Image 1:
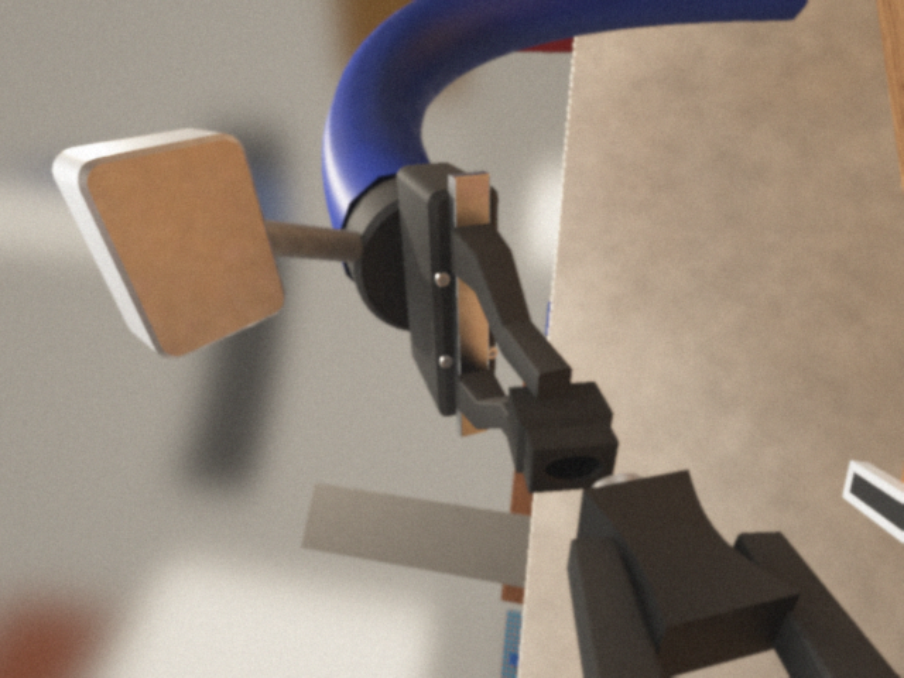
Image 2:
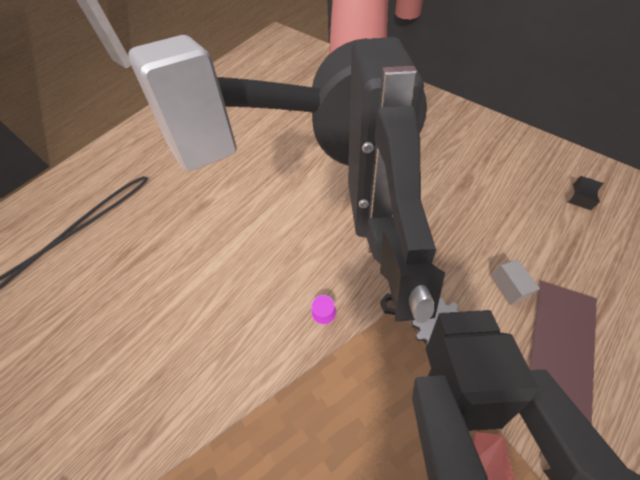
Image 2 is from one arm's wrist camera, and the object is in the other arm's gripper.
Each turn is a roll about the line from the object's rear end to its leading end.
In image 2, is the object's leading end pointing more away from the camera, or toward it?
Toward
